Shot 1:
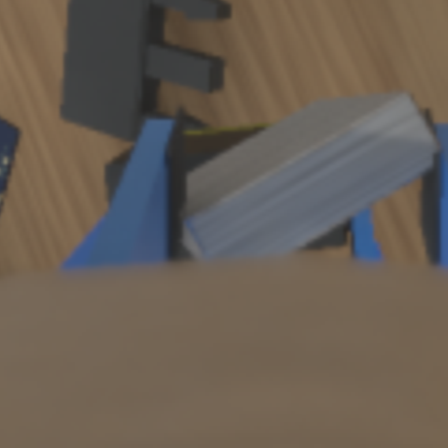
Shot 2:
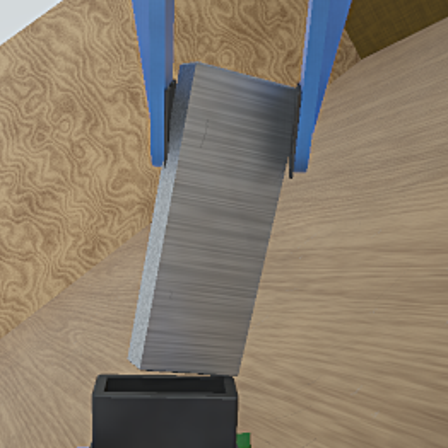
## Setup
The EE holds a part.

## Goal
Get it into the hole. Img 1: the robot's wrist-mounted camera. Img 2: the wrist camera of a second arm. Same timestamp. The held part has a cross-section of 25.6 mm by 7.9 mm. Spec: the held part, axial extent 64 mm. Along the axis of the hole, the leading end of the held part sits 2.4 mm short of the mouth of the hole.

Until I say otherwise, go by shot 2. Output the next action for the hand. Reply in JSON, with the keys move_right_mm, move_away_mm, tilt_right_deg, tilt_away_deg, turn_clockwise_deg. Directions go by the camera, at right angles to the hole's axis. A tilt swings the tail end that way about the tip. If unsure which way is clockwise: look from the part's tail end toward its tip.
{"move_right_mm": -4.1, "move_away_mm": -4.6, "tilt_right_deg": -10, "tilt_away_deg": -4, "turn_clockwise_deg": 23}
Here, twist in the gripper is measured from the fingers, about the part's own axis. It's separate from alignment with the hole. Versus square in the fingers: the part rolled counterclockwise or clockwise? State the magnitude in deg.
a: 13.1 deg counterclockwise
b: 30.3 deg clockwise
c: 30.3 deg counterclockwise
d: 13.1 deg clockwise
c
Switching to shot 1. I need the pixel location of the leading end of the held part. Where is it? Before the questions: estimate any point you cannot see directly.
[249, 171]
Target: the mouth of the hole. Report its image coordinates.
[224, 204]
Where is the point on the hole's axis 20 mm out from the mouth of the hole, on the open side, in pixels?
[212, 225]
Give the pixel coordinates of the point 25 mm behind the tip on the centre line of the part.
[271, 177]
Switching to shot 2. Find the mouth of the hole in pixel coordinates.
[165, 385]
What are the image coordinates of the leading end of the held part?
[183, 369]
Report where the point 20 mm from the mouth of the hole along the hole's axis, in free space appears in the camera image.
[166, 300]
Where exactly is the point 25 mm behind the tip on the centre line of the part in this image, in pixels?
[204, 263]
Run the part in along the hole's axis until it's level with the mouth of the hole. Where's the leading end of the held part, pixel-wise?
[182, 378]
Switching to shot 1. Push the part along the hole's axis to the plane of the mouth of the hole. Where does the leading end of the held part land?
[250, 169]
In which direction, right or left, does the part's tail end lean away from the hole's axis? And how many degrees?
9.4 deg right
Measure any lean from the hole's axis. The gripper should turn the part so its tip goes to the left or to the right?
So the tip goes to the right.
